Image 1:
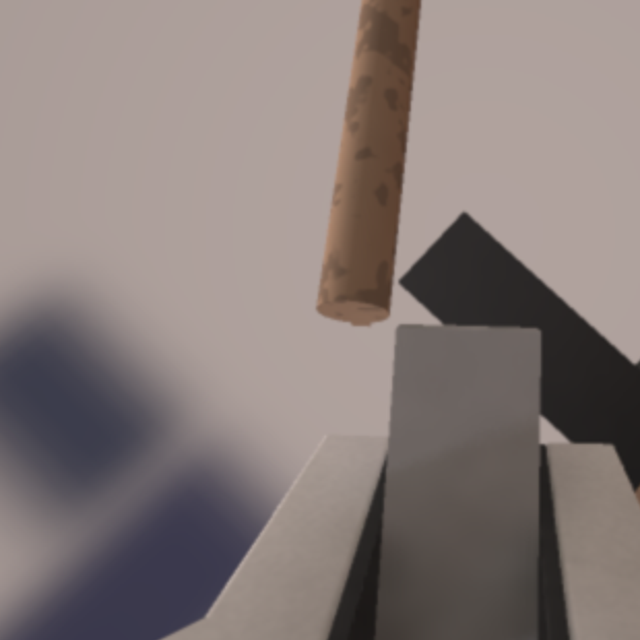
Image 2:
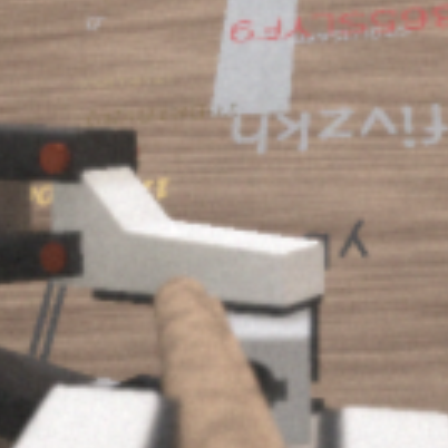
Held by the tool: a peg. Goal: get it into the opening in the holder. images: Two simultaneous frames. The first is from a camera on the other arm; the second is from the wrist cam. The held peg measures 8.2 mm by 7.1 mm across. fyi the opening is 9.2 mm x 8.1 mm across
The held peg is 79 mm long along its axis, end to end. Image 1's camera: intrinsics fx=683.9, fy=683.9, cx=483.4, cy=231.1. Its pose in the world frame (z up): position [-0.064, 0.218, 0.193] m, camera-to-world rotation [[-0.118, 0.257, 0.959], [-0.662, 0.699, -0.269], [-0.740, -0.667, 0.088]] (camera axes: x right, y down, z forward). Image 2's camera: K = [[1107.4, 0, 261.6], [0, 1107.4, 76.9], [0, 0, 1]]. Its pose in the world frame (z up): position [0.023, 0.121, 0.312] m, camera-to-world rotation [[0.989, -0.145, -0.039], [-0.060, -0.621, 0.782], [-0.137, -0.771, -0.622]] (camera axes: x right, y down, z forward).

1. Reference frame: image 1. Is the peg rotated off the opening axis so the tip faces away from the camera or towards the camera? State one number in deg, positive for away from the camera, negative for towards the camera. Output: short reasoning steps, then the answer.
Tip at (353, 312)
30 mm back along its center line: (384, 62)
If it were straight, that would be at (376, 37)
The difference has a component of 21.9 px away from the camera
At about 4.61 px/mm, that's 21.9 / 4.61 = 4.8 mm
Its tail end leans asin(4.8 / 30) = 9° that way, so its tip points towards the camera
So: -9

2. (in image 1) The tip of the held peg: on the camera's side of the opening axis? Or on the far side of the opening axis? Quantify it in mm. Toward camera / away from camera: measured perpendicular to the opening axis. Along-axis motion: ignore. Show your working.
Image 1: tip at (353, 312), opening at (471, 335)
Image 2: tip at (181, 303), opening at (246, 390)
Let g be the gap along the axis, d the offset away from image 1's camera, and s the offset to the right in image 1
s ≈ -12.1 mm
In image 1 it looks 1.8 mm out along the axis: 0.99 g - 0.12 d - 0.01 s = 1.8
In image 2 it looks -10.4 mm across the axis (right is positive): 0.94 d + 0.33 s = -10.4
Solving: g = 0.9 mm, d = -6.8 mm
So: 6.8 mm to the camera's side

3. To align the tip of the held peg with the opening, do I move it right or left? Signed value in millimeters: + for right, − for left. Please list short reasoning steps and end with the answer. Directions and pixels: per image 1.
Tip at (353, 312), opening at (471, 335)
Gap along the axis ≈ 0.9 mm
Pushed straight in, it lands at (352, 321)
Its miss has a component of 119.0 px left
Scale that way ≈ 9.83 px/mm
Offset = 119.0 / 9.83 = 12.1 mm
So: +12.1

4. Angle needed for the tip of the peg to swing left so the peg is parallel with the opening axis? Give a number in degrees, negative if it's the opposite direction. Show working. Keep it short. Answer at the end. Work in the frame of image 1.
Tip at (353, 312)
30 mm back along its center line: (384, 62)
If it were straight, that would be at (376, 37)
The difference has a component of 6.3 px right
At about 9.04 px/mm, that's 6.3 / 9.04 = 0.7 mm
Its tail end leans asin(0.7 / 30) = 1° that way, so its tip points left
So: -1
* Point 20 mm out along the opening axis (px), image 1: (477, 161)
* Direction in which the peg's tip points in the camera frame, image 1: [-0.04, 0.91, -0.42]
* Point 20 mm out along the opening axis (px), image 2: (236, 438)
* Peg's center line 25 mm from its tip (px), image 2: (192, 348)
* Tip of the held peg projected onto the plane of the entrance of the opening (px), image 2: (181, 302)
